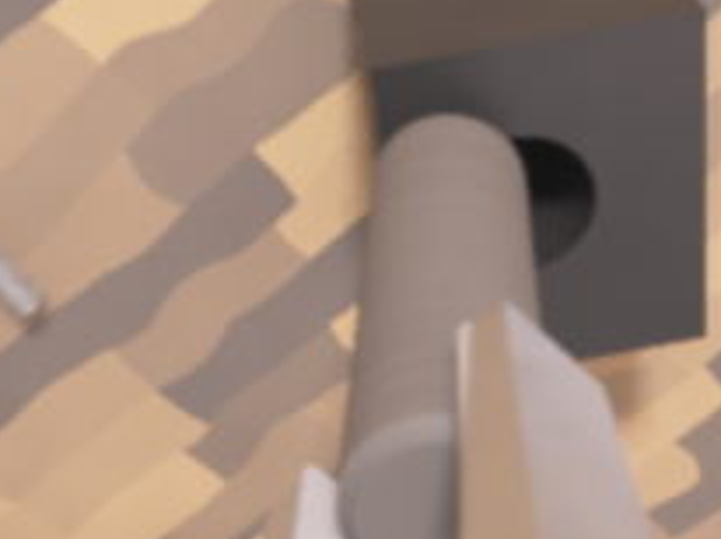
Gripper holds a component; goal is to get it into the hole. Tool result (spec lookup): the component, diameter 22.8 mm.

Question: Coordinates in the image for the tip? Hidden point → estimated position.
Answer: (448, 183)
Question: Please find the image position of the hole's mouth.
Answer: (520, 206)
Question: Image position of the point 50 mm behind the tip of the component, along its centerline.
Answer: (447, 344)
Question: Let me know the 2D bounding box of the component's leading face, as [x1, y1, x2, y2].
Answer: [386, 123, 511, 241]
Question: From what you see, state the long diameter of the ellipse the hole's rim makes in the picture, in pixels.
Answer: 157 px
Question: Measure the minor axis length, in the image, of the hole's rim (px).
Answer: 132 px
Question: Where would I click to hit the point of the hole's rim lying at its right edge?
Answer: (594, 181)
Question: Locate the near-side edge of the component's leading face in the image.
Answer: (429, 126)
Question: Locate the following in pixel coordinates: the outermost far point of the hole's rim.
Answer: (539, 268)
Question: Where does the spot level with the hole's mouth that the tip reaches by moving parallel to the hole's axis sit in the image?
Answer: (445, 173)
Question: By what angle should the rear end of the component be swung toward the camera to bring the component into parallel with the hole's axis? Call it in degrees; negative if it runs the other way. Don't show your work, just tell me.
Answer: -9.5
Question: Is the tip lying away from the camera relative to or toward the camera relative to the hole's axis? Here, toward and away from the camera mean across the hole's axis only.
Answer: Toward
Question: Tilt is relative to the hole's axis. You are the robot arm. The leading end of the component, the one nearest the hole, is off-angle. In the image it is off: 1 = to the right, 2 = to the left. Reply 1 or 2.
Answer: 1
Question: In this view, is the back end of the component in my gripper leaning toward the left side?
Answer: Yes
